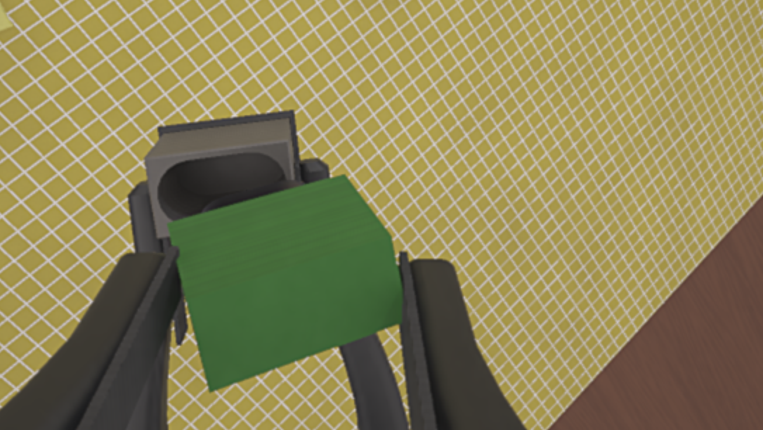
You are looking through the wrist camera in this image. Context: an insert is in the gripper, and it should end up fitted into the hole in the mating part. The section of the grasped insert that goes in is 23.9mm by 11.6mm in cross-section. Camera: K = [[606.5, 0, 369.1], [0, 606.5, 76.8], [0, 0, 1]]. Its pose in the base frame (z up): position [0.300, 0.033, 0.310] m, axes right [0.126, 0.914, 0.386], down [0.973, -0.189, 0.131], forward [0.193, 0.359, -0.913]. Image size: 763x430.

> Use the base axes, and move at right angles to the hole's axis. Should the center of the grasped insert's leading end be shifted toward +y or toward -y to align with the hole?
-y

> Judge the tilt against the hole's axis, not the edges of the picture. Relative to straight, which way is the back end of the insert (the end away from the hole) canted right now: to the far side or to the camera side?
Camera side

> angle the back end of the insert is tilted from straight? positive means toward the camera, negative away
+9°

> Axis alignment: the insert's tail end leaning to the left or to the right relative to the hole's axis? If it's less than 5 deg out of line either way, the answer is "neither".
Right

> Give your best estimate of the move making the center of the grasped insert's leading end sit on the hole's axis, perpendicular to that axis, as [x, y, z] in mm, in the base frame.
[-3.6, -6.3, -1.8]

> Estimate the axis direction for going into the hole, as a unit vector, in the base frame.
[0.01, 0.27, -0.96]

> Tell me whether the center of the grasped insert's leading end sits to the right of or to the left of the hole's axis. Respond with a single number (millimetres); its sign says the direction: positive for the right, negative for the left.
7.4

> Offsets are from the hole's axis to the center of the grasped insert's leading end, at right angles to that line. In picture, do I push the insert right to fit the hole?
No

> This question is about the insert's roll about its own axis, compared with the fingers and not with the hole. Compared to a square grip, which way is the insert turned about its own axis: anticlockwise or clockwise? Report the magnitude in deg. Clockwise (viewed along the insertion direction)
14 deg anticlockwise

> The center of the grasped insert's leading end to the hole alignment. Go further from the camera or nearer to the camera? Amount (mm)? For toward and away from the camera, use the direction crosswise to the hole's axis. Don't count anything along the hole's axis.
0.9 mm nearer

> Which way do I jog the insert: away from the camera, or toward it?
toward

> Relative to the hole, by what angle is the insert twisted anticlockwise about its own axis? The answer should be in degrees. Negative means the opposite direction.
5

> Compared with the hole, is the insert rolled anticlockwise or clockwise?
Anticlockwise
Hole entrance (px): (222, 189)
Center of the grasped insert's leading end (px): (254, 208)
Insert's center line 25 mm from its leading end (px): (273, 246)
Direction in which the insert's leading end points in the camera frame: [-0.30, -0.05, 0.95]
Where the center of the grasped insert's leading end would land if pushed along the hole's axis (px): (256, 200)
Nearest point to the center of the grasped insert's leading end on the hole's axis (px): (220, 197)
